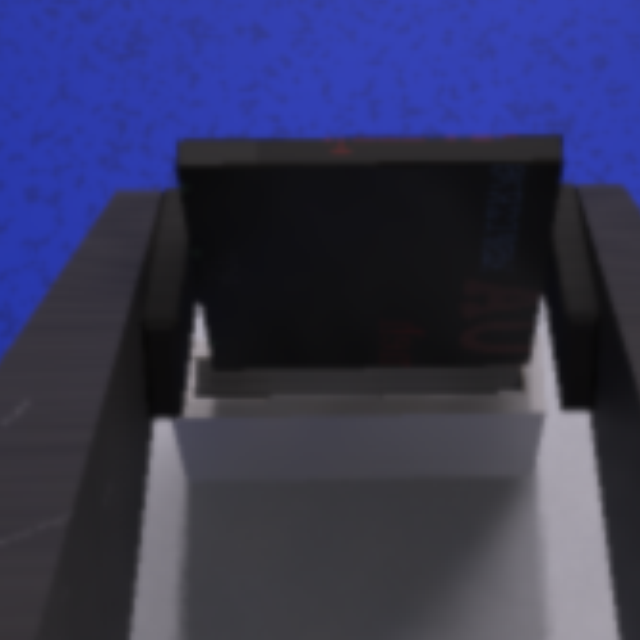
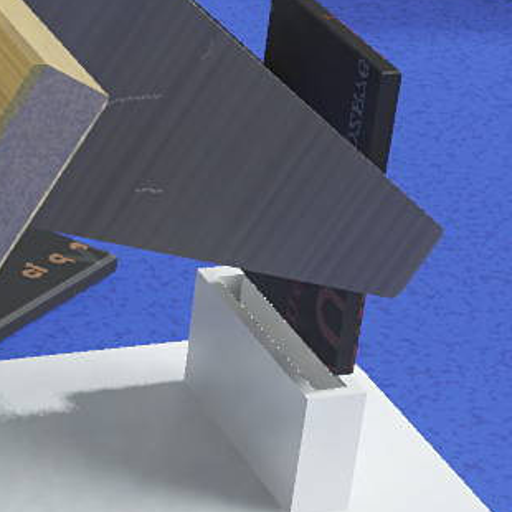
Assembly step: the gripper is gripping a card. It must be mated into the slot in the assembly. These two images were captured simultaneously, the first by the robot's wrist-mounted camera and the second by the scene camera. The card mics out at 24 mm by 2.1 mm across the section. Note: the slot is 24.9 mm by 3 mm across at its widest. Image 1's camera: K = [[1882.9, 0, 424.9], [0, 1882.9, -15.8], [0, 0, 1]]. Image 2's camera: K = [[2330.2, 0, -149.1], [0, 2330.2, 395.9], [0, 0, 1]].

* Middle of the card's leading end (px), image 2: (292,318)
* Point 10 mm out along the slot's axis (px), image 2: (290,240)
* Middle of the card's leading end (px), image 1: (371,356)
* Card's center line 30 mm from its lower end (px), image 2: (332,43)
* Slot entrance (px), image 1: (358,375)
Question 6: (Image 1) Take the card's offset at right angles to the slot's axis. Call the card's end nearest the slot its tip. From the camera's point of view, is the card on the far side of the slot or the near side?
The far side
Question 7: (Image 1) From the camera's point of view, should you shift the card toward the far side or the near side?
The near side
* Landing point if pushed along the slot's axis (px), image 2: (290,331)
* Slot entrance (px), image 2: (278,327)
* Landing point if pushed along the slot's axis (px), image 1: (371,364)
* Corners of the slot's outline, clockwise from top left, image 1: (195,359), (520,354), (523,392), (193,397)
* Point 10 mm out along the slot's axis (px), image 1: (357,321)
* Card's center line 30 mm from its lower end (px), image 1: (370,165)
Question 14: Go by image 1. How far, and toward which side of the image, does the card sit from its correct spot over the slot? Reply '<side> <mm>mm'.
right 1.0mm
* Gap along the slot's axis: 1.5 mm
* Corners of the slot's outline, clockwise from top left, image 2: (217,274), (243,271), (344,385), (316,389)
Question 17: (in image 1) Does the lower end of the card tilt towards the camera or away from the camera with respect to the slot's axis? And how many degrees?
0.0°
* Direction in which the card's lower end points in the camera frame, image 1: [-0.02, 0.56, 0.83]
